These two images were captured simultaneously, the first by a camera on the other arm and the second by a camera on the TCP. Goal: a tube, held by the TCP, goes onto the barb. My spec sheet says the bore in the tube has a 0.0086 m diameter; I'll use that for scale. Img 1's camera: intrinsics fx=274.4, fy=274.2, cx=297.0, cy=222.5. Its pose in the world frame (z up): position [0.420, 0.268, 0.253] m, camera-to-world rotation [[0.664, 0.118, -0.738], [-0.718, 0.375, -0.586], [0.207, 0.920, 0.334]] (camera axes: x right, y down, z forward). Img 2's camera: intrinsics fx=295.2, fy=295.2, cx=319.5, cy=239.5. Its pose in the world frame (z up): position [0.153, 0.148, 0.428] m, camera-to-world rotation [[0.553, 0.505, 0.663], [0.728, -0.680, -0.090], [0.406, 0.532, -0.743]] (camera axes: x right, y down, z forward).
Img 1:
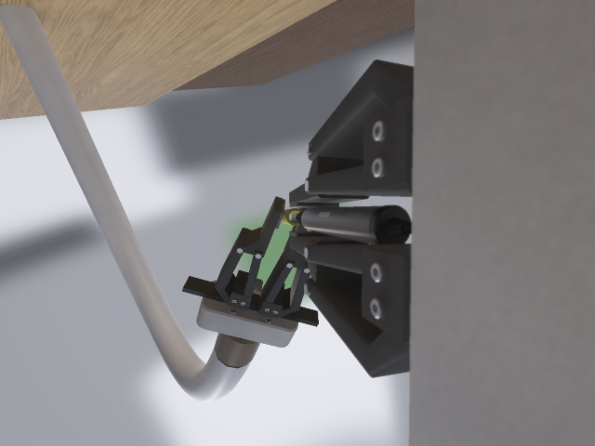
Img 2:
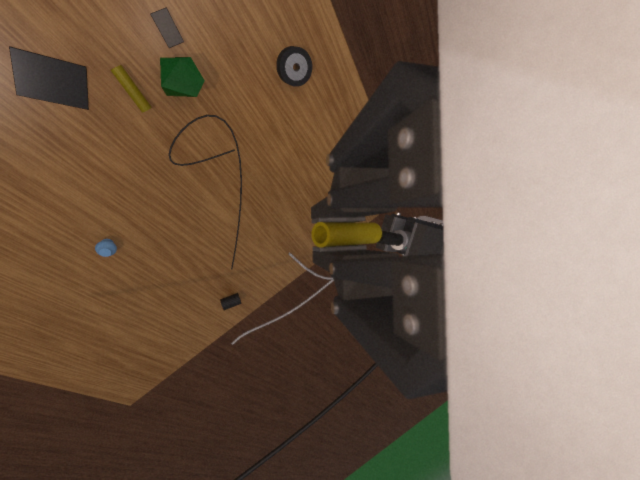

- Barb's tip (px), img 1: (300, 217)
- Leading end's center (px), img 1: (295, 216)
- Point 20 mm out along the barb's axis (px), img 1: (292, 217)
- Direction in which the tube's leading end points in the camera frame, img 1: [0.17, 0.02, -0.99]
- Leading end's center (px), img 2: (373, 232)
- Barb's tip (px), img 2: (378, 236)
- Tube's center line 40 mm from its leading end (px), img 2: (326, 234)
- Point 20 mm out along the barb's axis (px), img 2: (359, 233)
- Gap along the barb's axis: 6.4 mm
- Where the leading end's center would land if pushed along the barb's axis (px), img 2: (379, 233)
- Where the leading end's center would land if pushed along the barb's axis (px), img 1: (297, 217)
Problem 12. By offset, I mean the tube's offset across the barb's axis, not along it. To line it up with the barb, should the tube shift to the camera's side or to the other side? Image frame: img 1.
the other side
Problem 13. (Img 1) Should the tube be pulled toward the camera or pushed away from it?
pushed
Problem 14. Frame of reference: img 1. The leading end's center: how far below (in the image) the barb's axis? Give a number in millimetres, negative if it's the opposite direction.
-0.4
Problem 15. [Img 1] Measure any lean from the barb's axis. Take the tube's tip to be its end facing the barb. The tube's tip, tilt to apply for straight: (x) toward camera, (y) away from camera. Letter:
y
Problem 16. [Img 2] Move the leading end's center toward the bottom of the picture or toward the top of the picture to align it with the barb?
Down
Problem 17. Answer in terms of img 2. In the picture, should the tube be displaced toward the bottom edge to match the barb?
Yes
